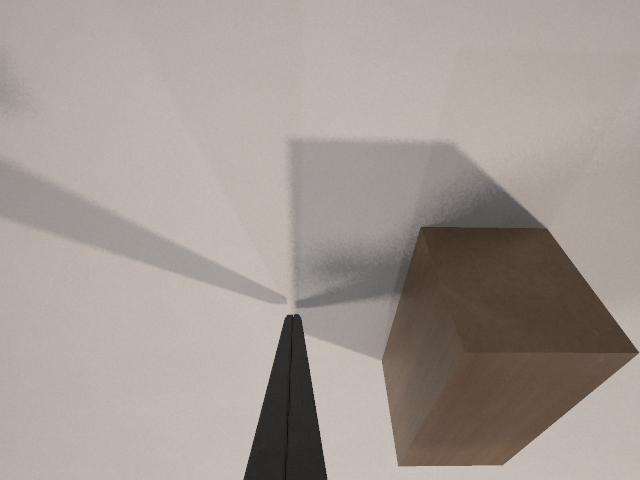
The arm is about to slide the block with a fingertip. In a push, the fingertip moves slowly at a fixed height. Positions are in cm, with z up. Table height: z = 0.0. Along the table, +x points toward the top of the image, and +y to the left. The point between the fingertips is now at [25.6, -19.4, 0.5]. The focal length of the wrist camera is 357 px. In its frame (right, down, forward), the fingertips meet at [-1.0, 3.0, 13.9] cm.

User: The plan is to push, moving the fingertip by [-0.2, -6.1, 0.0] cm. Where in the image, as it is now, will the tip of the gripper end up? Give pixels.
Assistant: [447, 318]

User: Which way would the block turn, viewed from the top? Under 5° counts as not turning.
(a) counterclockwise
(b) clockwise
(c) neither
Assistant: c

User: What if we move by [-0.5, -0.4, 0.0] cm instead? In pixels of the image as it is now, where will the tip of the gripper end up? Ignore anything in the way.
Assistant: [304, 324]

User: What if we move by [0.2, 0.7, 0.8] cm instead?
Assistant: [272, 331]

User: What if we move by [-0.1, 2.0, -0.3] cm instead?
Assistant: [244, 313]
